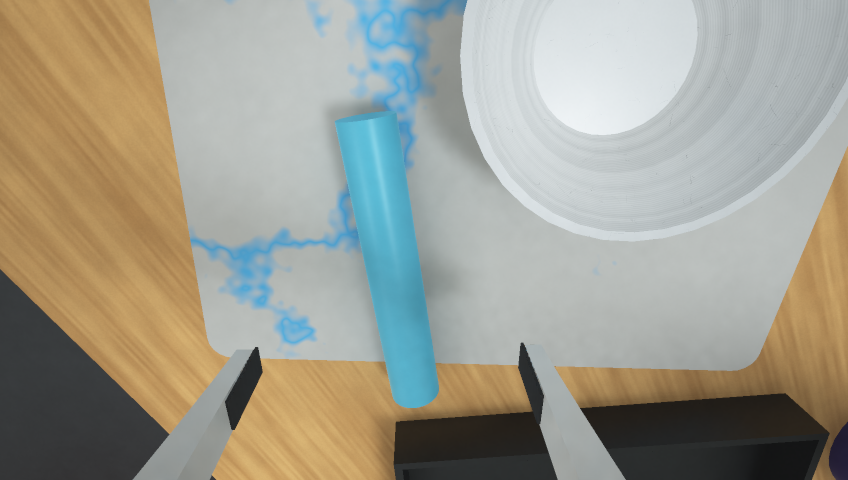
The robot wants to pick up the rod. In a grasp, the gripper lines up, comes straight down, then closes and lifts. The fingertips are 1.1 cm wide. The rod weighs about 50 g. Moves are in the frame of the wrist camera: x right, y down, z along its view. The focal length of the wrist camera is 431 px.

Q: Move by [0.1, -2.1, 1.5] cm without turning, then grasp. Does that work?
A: No

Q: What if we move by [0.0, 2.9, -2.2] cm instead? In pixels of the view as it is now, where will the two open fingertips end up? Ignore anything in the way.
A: [234, 471] and [534, 465]

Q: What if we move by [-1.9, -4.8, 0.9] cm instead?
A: [221, 227] and [465, 224]

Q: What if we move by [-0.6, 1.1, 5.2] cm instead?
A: [290, 353] and [484, 349]

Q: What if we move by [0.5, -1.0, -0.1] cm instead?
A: [274, 332] and [534, 328]

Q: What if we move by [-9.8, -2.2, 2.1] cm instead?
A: [40, 291] and [270, 288]

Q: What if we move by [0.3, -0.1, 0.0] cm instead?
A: [268, 357] and [526, 353]
